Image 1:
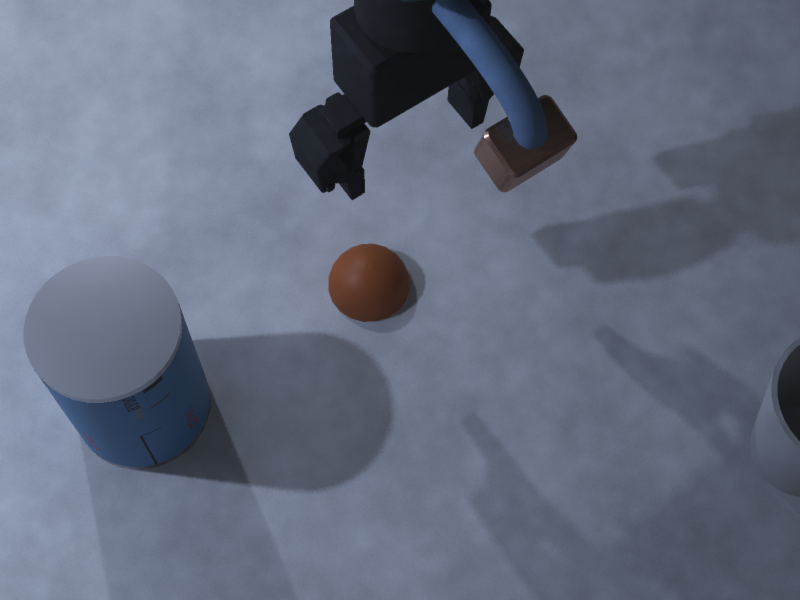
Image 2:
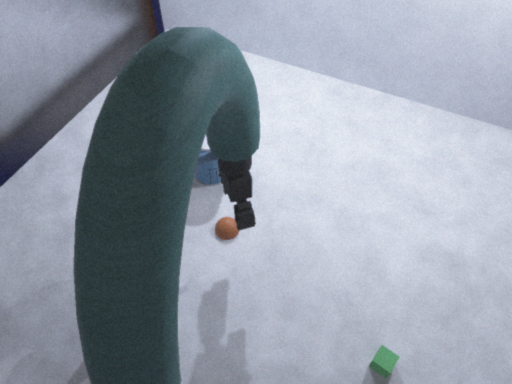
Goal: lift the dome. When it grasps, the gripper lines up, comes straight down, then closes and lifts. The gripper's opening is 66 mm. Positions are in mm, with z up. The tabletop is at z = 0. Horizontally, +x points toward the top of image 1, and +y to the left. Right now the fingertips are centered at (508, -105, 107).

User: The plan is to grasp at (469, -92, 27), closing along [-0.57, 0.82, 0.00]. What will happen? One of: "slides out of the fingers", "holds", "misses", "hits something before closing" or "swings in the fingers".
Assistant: misses
